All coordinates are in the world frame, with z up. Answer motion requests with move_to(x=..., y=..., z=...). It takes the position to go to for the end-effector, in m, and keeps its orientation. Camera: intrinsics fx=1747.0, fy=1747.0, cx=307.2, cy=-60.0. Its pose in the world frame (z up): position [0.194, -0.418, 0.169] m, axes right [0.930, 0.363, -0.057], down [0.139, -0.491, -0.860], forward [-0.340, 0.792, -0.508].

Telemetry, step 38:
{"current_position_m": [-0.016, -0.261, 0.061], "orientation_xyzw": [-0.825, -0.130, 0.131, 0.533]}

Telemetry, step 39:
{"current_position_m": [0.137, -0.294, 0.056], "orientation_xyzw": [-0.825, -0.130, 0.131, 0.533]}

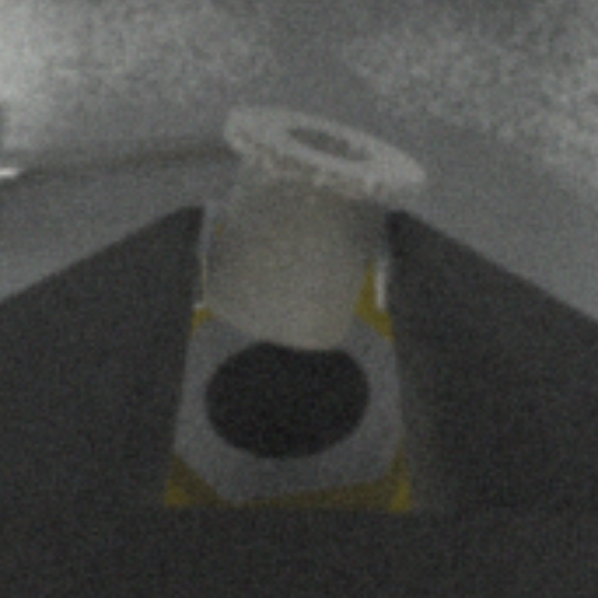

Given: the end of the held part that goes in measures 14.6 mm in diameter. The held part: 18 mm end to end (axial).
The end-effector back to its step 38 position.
move_to(x=-0.016, y=-0.261, z=0.061)
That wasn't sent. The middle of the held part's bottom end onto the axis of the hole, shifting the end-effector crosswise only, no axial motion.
move_to(x=0.137, y=-0.292, z=0.056)
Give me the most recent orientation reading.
[-0.825, -0.130, 0.131, 0.533]
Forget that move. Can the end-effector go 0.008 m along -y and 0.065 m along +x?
move_to(x=0.202, y=-0.302, z=0.056)
